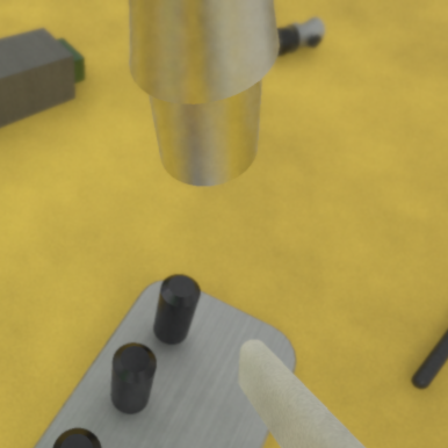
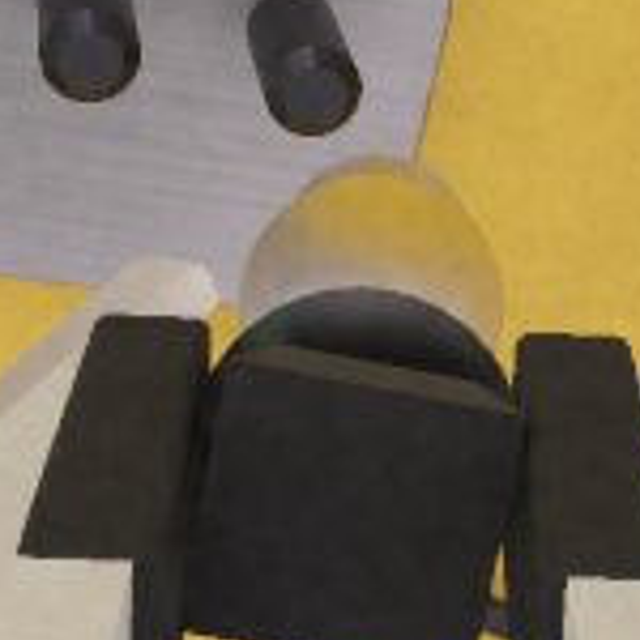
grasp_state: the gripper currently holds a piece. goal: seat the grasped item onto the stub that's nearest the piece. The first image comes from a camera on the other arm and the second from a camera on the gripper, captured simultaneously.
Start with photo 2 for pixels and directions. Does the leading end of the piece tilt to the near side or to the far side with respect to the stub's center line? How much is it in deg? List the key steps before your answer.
Leading end at (377, 250)
50 mm back along its center line: (362, 404)
If it were straight, that would be at (478, 526)
The difference has a component of 143.6 px to the near side
At about 11.99 px/mm, that's 143.6 / 11.99 = 12.0 mm
Its rear end leans asin(12.0 / 50) = 14° that way, so its leading end points to the far side
Answer: Far side, 14 degrees
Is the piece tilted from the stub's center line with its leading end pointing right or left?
Right
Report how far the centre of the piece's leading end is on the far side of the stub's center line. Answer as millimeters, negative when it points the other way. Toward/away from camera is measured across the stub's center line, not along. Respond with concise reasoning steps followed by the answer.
Photo 2: leading end at (377, 250), stub at (315, 97)
Photo 1: leading end at (207, 149), stub at (181, 286)
Let g be the gap along the axis, d the offset away from photo 2's camera, and s the offset to the right in photo 2
s ≈ 0.5 mm
In photo 2 it looks 15.6 mm out along the axis: 0.37 g + 0.93 d = 15.6
In photo 1 it looks 26.7 mm out along the axis: 0.58 g + 0.23 d + 0.78 s = 26.7
Solving: g = 46.0 mm, d = -1.5 mm
Answer: -1.5
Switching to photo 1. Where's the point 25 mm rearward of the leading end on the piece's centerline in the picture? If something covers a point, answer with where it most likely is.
(200, 28)
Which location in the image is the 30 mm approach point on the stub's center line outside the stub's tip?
(201, 210)
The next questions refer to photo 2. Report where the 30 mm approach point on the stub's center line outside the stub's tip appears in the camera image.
(352, 199)
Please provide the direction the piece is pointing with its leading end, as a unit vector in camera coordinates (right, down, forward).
[-0.04, -0.06, 1.00]
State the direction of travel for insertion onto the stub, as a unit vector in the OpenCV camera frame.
[-0.21, -0.25, 0.94]
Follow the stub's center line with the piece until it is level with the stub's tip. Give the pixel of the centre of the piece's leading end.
(316, 83)
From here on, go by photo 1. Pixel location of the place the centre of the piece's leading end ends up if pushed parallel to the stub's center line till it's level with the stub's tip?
(176, 284)
